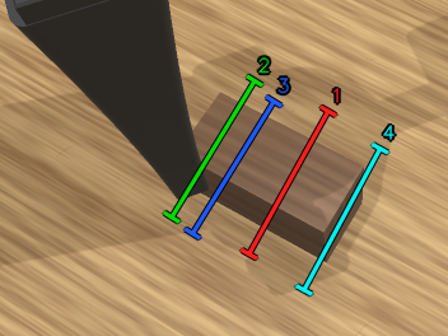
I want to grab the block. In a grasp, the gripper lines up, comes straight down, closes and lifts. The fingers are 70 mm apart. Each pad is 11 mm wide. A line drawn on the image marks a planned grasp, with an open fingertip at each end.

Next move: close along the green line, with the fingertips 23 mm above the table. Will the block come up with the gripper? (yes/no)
yes
